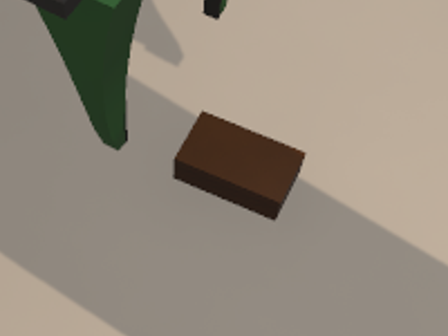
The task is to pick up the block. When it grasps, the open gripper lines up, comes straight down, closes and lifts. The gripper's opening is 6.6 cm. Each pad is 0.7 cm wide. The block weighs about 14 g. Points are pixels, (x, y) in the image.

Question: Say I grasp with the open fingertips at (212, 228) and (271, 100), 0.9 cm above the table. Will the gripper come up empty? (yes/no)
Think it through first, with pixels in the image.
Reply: Way in: clear.
The fingers overlap it by 0.4 cm from their tips.
Width at the pads: 2.5 cm
Once gripped, the pads press on it head-on.
Weight: about 14 g
Center of mass: (238, 165), 0.2 cm horizontally from the middle of where it's gripped
The pads can hold that.
Answer: no
